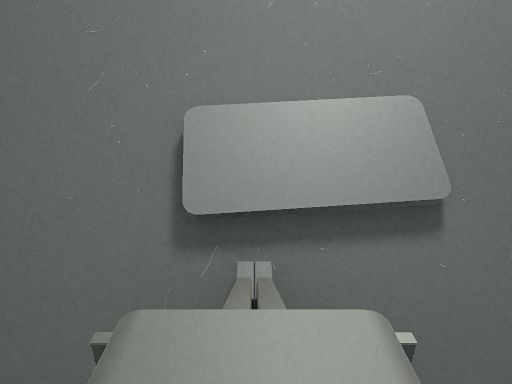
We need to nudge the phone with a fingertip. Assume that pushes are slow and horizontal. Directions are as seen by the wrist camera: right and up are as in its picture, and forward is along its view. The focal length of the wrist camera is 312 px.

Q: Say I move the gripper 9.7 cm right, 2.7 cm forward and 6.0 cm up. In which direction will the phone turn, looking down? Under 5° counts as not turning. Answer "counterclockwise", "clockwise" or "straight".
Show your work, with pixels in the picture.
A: The push goes from [254, 266] to [403, 164].
In the picture, it goes mostly right.
The center of mass is at [310, 153].
The push's line passes below the center of mass.
Pushing right, below the center of mass, turns it counterclockwise.
Answer: counterclockwise

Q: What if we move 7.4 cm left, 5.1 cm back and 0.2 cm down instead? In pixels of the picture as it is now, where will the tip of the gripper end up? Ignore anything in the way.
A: [69, 301]

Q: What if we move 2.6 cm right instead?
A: [300, 266]
